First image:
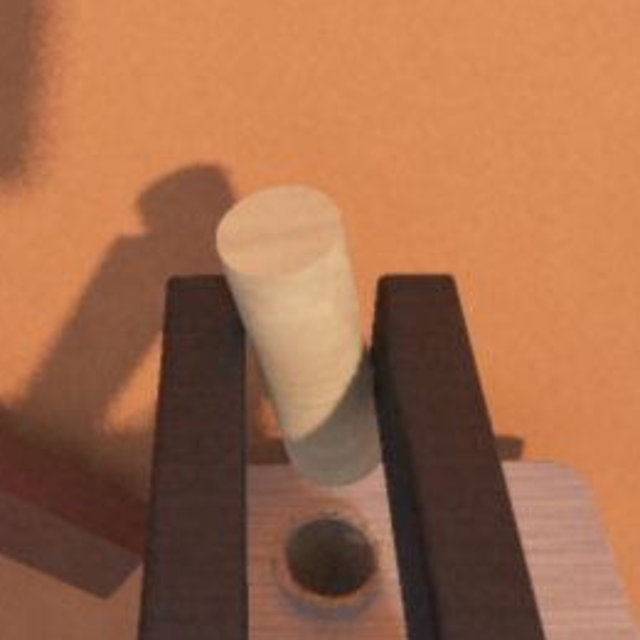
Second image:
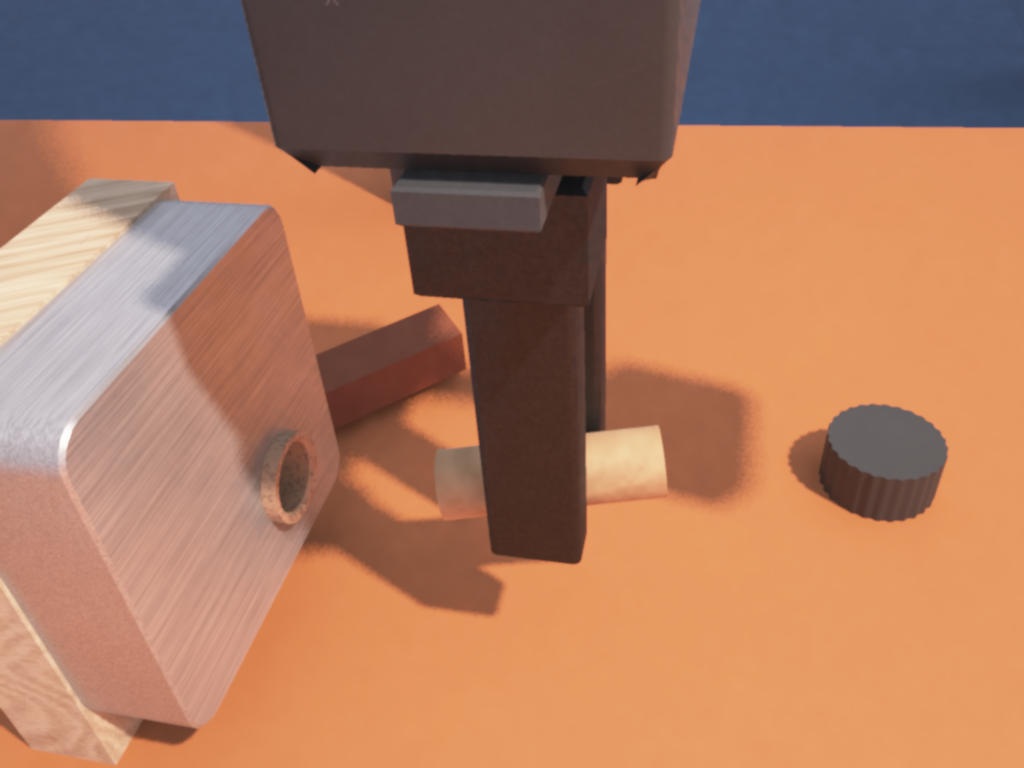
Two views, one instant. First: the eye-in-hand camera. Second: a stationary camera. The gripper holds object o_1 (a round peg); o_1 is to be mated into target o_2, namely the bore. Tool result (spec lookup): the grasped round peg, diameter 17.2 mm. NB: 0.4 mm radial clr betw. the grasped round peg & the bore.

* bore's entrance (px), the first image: (330, 554)
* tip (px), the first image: (336, 443)
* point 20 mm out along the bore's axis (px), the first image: (335, 494)
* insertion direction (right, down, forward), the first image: [0.00, 0.76, 0.66]
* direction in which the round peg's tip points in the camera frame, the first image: [0.21, 0.68, 0.71]
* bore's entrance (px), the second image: (297, 477)
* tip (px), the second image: (442, 484)
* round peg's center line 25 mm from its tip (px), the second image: (544, 473)
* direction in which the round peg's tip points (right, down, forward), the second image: [-0.99, 0.11, 0.10]
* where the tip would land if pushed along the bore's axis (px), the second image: (296, 468)
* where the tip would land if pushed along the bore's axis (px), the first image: (326, 563)
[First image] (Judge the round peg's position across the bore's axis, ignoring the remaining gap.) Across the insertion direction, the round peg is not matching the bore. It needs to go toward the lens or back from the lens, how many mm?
Back from the lens, 2 mm.
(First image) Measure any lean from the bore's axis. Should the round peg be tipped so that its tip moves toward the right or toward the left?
Its tip should move toward the left.
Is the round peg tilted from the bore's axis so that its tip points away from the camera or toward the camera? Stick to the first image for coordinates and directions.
away
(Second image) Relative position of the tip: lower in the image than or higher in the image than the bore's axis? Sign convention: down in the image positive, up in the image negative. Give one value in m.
-0.002
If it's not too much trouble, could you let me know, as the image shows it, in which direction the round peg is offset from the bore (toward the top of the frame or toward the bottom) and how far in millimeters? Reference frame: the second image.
Toward the top of the frame, 2 mm
